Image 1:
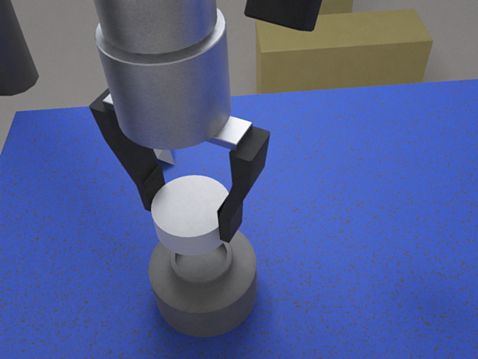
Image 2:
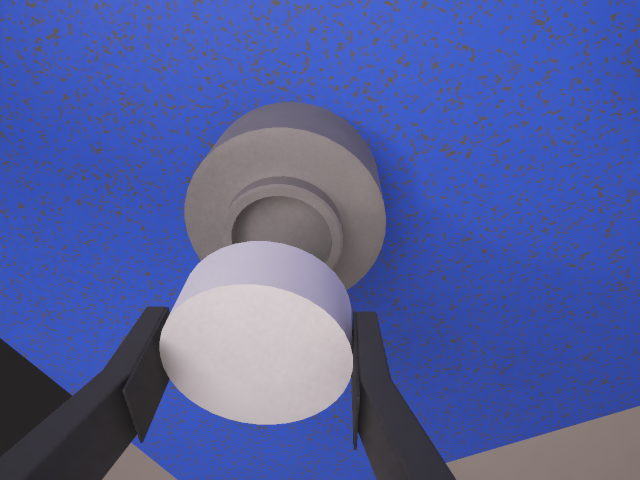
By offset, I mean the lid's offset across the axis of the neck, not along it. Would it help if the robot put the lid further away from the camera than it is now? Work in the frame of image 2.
No
